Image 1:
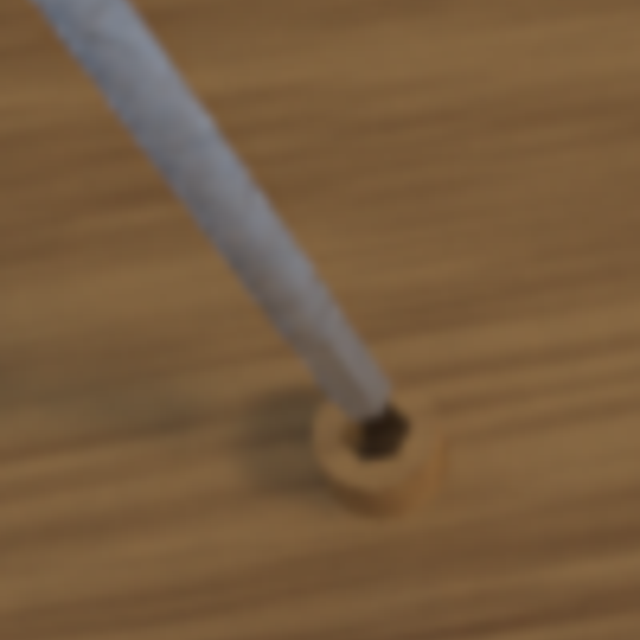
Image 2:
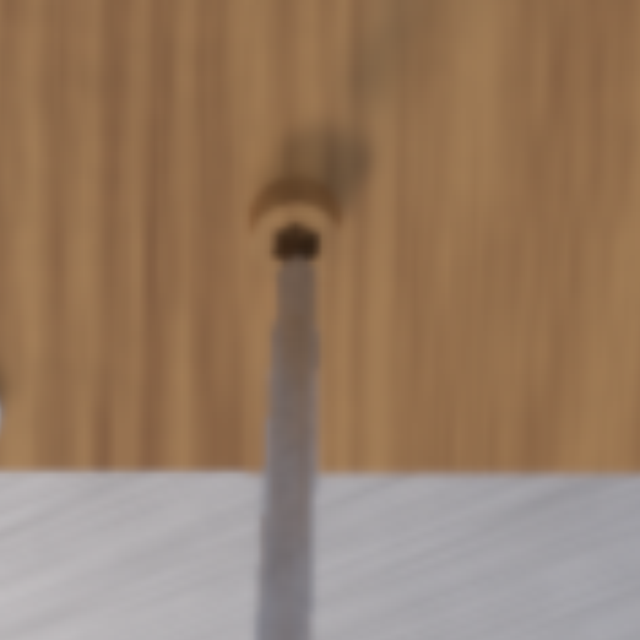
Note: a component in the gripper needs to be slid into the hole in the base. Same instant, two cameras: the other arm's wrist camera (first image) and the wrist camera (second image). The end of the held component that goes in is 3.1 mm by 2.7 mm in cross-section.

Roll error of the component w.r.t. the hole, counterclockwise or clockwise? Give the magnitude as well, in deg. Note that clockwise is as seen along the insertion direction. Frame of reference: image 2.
Unclear from this view: probably between 3° clockwise and 25° counterclockwise. I'd look again from closer, or from another side.
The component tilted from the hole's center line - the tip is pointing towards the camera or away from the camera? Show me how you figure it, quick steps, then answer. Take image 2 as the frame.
Tip at [297, 276]
30 mm back along its center line: [290, 476]
If it were straight, that would be at [308, 540]
The difference has a component of 61.5 px towards the camera
At about 14.23 px/mm, that's 61.5 / 14.23 = 4.3 mm
Its back end leans asin(4.3 / 30) = 8° that way, so its tip points away from the camera
Answer: away
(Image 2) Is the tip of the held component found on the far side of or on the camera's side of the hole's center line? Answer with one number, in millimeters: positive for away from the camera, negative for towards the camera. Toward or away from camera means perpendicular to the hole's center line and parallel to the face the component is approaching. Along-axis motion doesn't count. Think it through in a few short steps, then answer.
Image 2: tip at [297, 276], hole at [296, 244]
Image 1: tip at [363, 395], hole at [375, 431]
Let g be the gap along the axis, d the offset away from image 2's camera, and s the offset to the right in image 2
s ≈ 0.0 mm
In image 2 it looks 2.1 mm out along the axis: 0.51 g + 0.86 d = 2.1
In image 1 it looks -0.1 mm across the axis (right is positive): 1.0 d + 0.1 s = -0.1
Solving: g = 4.3 mm, d = -0.1 mm
Answer: -0.1
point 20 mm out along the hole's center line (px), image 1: [319, 248]
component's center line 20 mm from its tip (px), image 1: [246, 231]
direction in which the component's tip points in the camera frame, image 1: [0.16, 0.37, 0.92]
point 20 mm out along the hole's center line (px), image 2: [302, 406]
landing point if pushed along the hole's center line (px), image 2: [296, 244]
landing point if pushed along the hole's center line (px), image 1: [374, 431]
